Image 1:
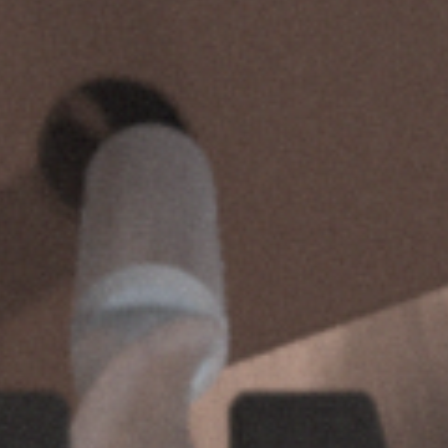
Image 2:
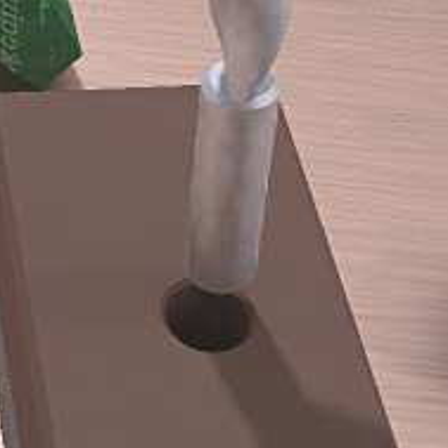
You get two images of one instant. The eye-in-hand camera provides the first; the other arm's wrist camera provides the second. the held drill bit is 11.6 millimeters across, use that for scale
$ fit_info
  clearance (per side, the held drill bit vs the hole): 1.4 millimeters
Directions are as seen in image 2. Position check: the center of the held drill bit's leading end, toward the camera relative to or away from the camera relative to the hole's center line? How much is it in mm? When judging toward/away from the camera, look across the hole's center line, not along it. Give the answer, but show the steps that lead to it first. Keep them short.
Image 2: leading end at [219, 272], hole at [208, 314]
Image 1: leading end at [149, 183], hole at [112, 154]
Let g be the gap along the axis, d the offset away from image 2's camera, and s the offset to the right in image 2
s ≈ -0.1 mm
In image 2 it looks 7.2 mm out along the axis: 0.63 g + 0.78 d = 7.2
In image 1 it looks 3.7 mm across the axis (right is positive): 0.99 d + 0.14 s = 3.7
Solving: g = 6.8 mm, d = 3.8 mm
Final answer: 3.8 mm away
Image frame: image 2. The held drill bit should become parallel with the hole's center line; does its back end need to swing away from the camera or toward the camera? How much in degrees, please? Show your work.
If it were straight, the held drill bit would be seen about 41° from end-on
It's seen about 44° from end-on
Its back end leans 44 - 41 = 3° away from the camera, so its leading end points toward the camera
Final answer: 3° toward
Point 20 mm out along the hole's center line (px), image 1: [98, 242]
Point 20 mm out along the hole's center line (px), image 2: [230, 237]
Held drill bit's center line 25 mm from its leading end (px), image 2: [232, 161]
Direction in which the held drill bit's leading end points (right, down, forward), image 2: [0.03, 0.68, 0.73]
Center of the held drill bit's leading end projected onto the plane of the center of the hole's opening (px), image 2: [212, 297]
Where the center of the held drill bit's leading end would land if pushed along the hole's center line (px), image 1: [152, 155]
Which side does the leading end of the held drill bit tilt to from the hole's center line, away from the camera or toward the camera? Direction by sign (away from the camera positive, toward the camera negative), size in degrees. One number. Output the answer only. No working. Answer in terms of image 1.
7
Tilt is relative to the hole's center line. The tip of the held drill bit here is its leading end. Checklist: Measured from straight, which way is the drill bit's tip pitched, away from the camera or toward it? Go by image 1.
The tip is pitched 7° away from the camera.
